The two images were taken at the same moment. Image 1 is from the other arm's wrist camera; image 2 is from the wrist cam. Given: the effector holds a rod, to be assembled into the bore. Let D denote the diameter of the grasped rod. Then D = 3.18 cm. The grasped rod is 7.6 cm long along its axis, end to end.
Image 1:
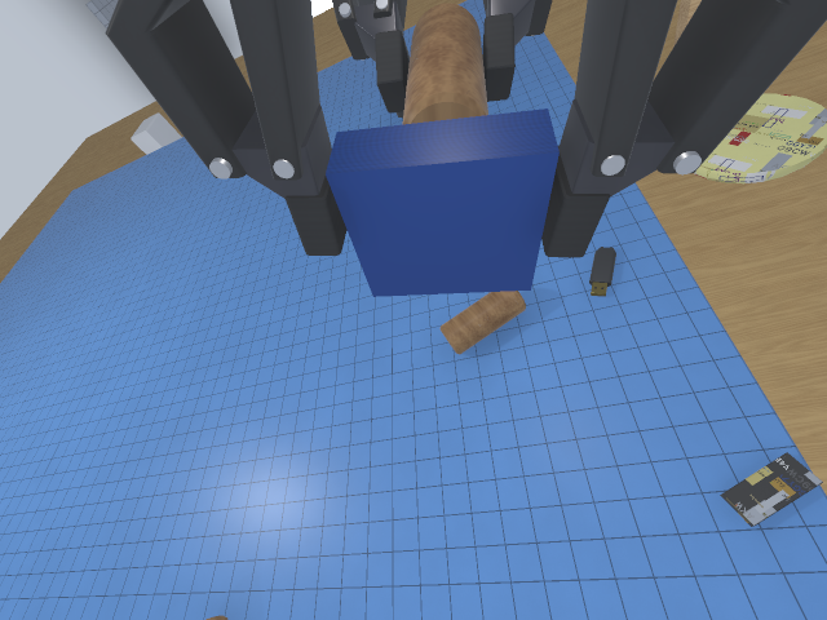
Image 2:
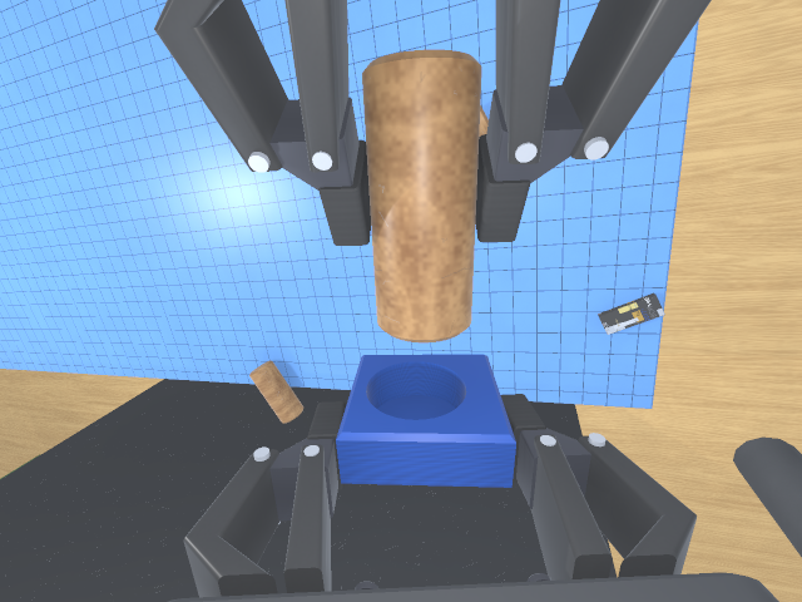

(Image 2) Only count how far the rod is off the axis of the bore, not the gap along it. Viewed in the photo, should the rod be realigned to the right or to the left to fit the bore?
Left

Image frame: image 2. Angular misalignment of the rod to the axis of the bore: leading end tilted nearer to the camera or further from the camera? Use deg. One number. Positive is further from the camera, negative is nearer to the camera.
0

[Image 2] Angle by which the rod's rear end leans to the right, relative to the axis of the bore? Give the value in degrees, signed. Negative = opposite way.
0
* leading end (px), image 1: [445, 140]
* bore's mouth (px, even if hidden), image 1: [435, 197]
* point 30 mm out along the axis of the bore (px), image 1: [436, 142]
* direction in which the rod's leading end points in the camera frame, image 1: [-0.05, 0.84, -0.53]
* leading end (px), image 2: [423, 324]
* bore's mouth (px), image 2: [415, 387]
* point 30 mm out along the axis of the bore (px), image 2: [414, 313]
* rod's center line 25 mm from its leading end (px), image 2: [423, 252]
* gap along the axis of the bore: 27.0 mm
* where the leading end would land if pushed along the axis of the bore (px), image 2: [424, 390]
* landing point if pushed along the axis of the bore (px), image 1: [445, 191]
